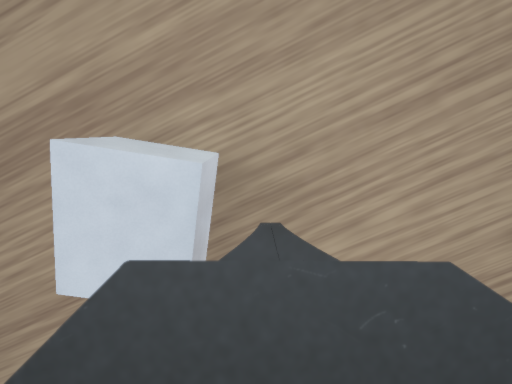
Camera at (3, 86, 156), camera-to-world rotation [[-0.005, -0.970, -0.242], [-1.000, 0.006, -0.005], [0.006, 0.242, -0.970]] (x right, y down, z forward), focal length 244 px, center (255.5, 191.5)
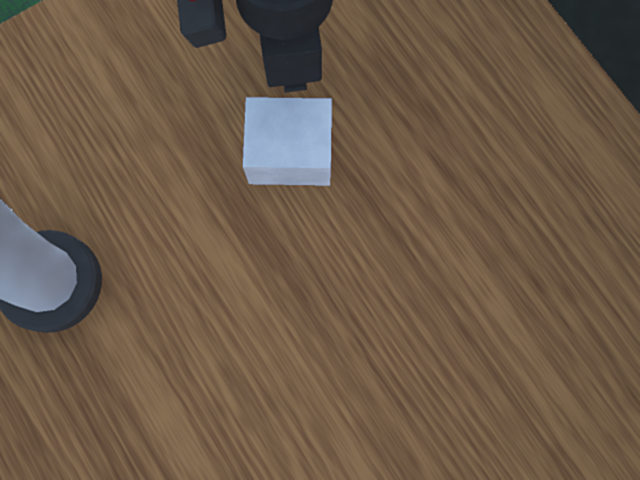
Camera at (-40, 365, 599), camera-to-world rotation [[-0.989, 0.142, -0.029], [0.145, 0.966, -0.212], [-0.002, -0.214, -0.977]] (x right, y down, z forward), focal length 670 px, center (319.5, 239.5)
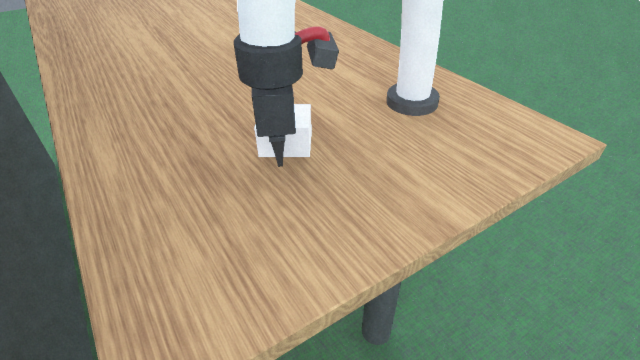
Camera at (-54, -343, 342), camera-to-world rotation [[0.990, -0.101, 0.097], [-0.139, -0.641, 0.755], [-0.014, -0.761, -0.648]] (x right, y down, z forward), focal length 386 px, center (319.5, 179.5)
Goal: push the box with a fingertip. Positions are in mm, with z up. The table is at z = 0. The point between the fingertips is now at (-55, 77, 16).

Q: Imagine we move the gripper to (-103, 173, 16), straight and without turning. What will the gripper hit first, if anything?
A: The box

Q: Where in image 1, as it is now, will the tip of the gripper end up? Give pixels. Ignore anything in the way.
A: (123, 297)

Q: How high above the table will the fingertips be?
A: 16 mm

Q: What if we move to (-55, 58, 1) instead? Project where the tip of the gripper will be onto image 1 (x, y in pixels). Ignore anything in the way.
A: (296, 219)

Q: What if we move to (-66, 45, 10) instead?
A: (318, 240)

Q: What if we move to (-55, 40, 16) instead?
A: (330, 226)

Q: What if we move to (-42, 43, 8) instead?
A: (323, 204)

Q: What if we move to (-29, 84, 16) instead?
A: (259, 186)
